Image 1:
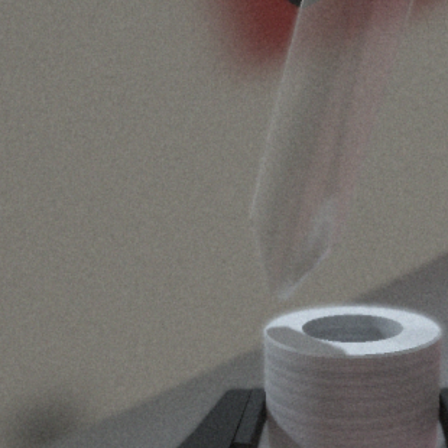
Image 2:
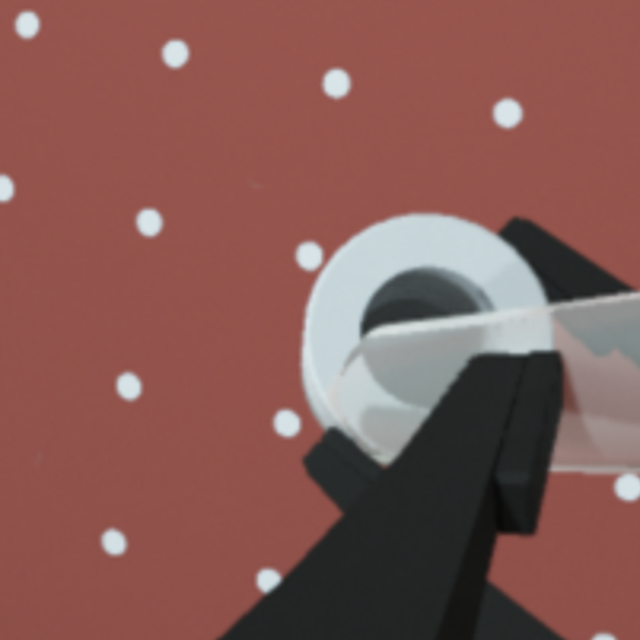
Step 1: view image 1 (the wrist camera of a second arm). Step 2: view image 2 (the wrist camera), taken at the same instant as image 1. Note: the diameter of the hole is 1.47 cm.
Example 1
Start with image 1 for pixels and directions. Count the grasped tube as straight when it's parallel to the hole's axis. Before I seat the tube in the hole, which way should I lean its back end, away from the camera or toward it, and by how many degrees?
Away from the camera, by 22 degrees.
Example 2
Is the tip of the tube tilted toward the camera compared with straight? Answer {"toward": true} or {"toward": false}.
{"toward": false}
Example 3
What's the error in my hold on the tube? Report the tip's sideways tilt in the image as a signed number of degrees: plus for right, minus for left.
-14°
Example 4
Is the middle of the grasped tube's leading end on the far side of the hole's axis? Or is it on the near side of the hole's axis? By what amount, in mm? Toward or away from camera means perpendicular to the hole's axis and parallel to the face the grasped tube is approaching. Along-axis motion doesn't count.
far side, 3.5 mm
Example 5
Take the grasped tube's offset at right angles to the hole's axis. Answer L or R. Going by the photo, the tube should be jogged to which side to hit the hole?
R
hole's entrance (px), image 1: [352, 327]
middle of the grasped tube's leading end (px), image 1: [278, 292]
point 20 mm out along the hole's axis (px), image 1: [352, 188]
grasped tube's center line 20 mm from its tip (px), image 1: [309, 171]
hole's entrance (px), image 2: [431, 337]
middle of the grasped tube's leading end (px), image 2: [341, 397]
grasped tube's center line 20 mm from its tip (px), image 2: [452, 393]
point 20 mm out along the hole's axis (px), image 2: [453, 314]
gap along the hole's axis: 4.5 mm
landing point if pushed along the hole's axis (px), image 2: [339, 399]
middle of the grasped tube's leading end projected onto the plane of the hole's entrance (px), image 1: [278, 321]
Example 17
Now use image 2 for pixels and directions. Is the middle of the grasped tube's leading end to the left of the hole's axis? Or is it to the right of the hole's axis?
left
